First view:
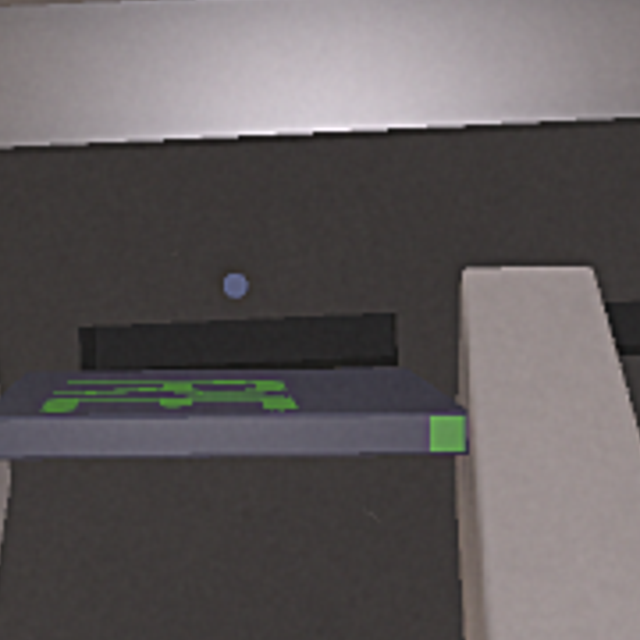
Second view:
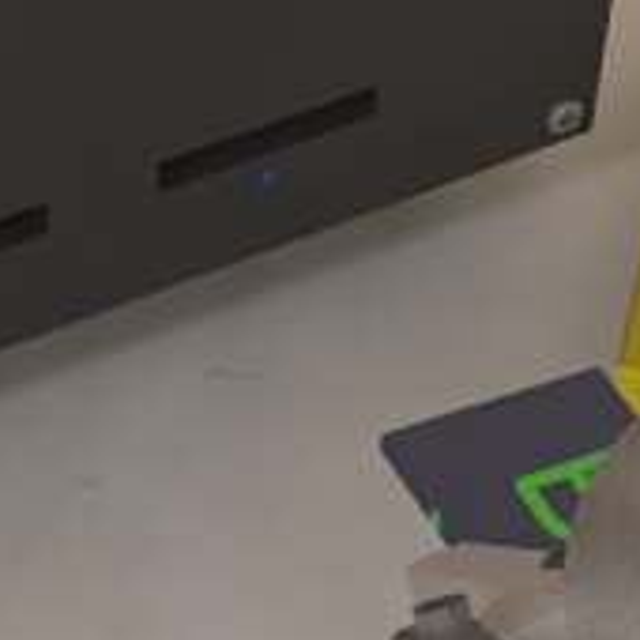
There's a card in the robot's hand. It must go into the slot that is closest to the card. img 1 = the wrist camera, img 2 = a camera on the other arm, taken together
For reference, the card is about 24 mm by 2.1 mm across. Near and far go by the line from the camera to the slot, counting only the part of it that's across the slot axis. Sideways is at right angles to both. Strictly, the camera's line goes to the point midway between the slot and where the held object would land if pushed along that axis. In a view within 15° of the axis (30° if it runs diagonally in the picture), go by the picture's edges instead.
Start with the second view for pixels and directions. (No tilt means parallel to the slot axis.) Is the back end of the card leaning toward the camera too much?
Yes
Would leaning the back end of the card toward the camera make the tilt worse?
Yes
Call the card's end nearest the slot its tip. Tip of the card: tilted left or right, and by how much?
Right by 3°
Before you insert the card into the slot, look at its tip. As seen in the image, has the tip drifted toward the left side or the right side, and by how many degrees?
The right side, 3 degrees
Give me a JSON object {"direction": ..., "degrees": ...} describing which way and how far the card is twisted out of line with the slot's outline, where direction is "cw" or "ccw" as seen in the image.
{"direction": "cw", "degrees": 2}
